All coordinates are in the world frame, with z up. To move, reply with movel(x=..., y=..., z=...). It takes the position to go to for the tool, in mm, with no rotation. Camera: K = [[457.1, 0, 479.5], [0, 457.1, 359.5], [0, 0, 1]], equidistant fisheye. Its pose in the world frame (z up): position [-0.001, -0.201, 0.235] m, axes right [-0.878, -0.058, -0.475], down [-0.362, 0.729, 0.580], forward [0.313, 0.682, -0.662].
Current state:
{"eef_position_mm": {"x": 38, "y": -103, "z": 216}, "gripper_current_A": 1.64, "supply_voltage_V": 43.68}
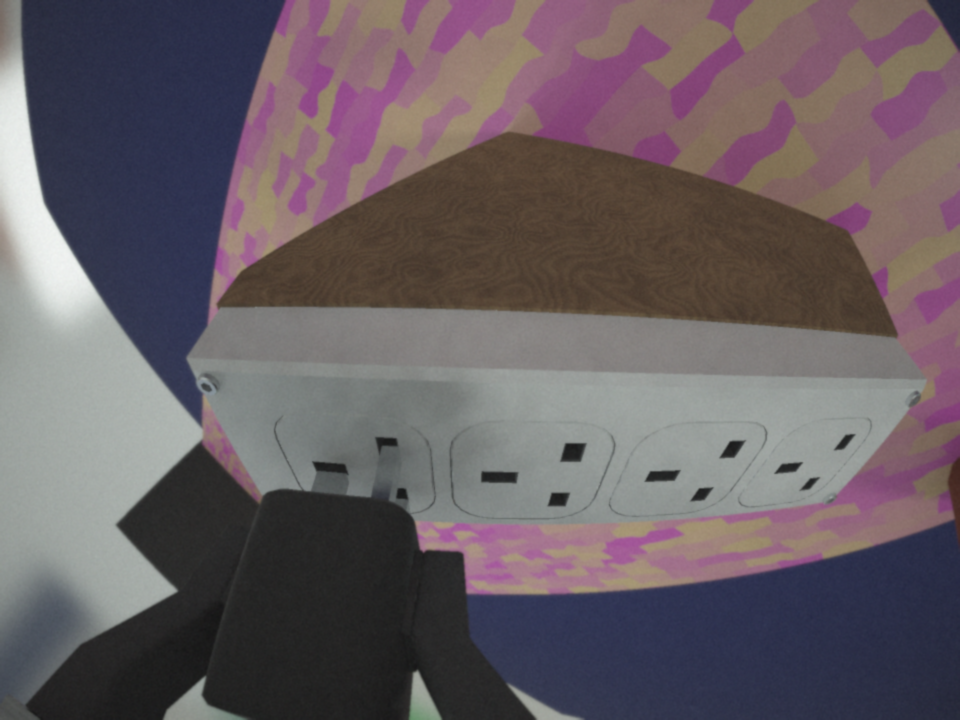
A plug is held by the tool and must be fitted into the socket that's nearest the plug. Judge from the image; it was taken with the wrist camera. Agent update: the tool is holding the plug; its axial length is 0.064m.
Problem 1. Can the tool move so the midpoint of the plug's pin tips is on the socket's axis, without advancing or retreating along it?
movel(x=39, y=-103, z=217)
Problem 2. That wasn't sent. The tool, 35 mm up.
movel(x=38, y=-103, z=251)
